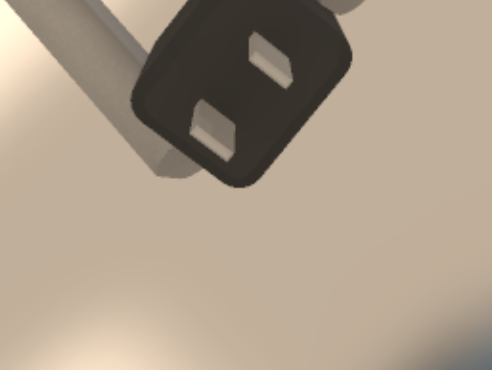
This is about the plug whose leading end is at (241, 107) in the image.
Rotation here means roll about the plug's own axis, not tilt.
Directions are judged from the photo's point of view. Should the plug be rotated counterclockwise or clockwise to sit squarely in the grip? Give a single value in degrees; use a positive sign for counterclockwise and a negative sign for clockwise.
-4
